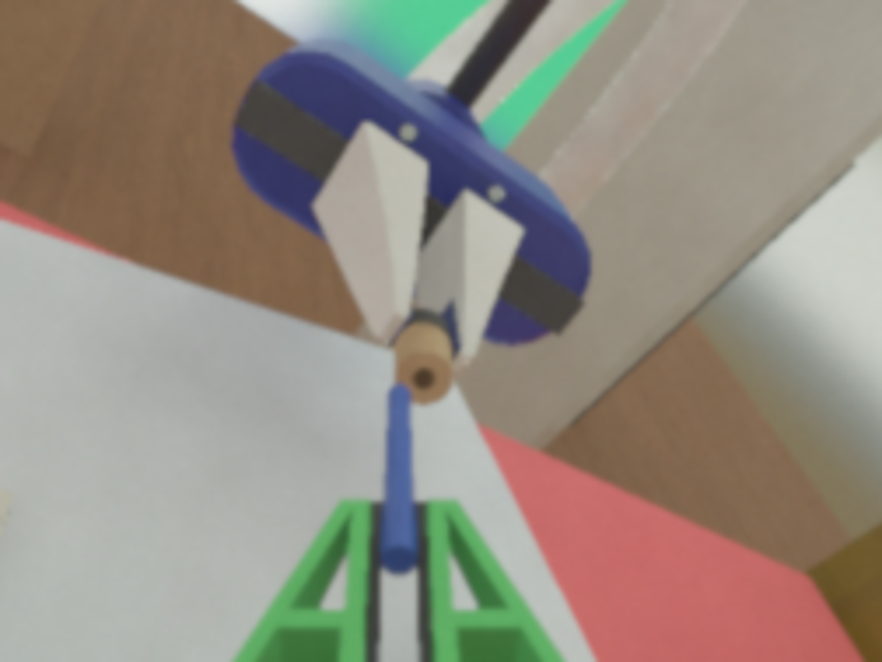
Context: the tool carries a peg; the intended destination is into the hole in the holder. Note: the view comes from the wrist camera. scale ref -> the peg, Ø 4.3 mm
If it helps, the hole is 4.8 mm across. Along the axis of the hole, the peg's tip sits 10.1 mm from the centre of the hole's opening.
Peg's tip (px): [398, 394]
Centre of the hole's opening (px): [423, 379]
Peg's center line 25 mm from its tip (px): [398, 453]
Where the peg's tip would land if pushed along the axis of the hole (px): [399, 370]
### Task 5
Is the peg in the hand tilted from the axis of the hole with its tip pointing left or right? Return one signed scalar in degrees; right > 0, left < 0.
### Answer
-1
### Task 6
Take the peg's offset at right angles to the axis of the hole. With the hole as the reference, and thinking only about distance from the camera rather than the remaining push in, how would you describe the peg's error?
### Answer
Closer to the camera than the target
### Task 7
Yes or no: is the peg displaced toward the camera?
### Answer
Yes
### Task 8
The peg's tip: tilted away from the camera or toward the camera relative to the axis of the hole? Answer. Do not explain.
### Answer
Away
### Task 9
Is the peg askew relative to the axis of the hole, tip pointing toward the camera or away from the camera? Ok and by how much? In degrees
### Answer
7° away
